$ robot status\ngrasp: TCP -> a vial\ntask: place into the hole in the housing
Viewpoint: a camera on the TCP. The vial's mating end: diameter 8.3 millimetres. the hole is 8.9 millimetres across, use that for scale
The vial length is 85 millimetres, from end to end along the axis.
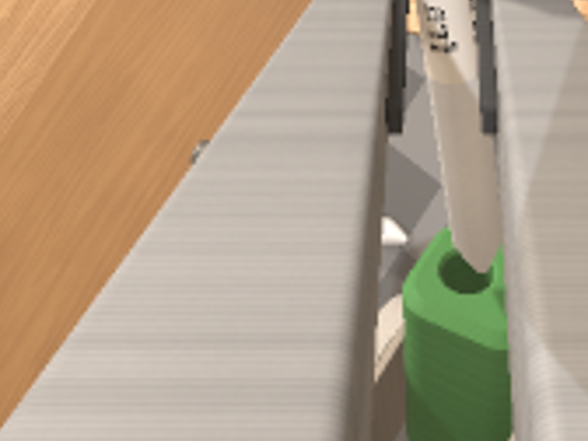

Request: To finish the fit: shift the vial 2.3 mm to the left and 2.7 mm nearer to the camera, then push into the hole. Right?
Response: No. That move goes the wrong way. Swing the vial's back end 6° to the right, pivoting on its tip. Shift the vial 2.3 mm to the left and 2.7 mm further from the camera. Then guide it straight in.
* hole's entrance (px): (467, 270)
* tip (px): (482, 268)
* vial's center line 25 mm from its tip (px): (466, 154)
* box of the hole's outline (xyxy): [441, 249, 494, 291]
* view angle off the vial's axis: 41°
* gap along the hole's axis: 3.6 mm
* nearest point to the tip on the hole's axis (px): (468, 254)
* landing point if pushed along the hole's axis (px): (481, 283)
